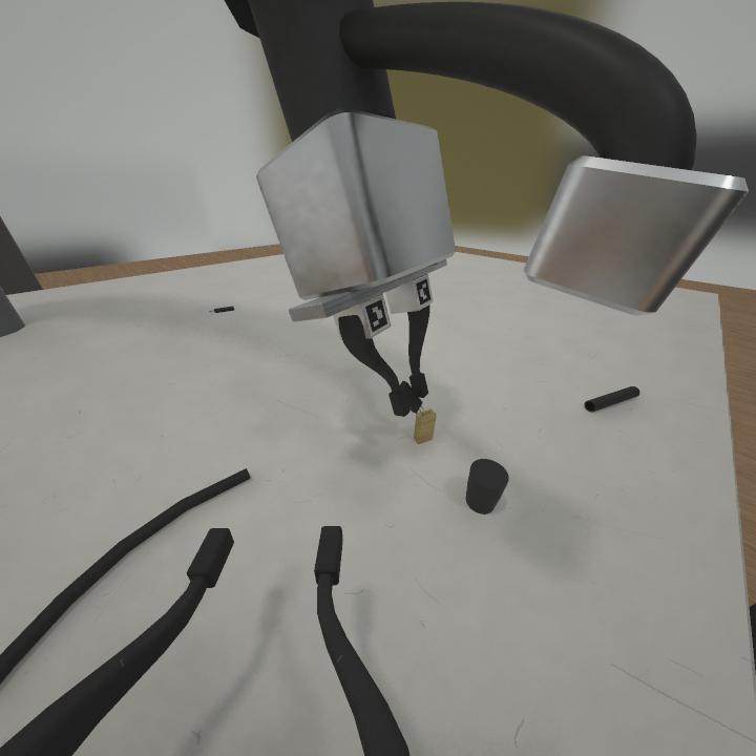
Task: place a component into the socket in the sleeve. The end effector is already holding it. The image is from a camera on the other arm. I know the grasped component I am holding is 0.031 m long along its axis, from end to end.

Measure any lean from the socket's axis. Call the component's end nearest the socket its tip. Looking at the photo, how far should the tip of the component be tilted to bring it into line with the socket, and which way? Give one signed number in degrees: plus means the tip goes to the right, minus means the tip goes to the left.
-26°
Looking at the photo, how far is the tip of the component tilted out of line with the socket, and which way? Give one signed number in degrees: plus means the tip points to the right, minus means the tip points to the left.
26°
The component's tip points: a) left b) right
b
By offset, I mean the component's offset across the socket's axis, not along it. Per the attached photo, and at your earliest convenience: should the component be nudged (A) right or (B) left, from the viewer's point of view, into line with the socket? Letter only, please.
A
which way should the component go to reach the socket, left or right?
right
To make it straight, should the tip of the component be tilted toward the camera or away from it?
The tip should be tilted 23° toward the camera.
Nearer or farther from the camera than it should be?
nearer
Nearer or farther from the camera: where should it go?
farther
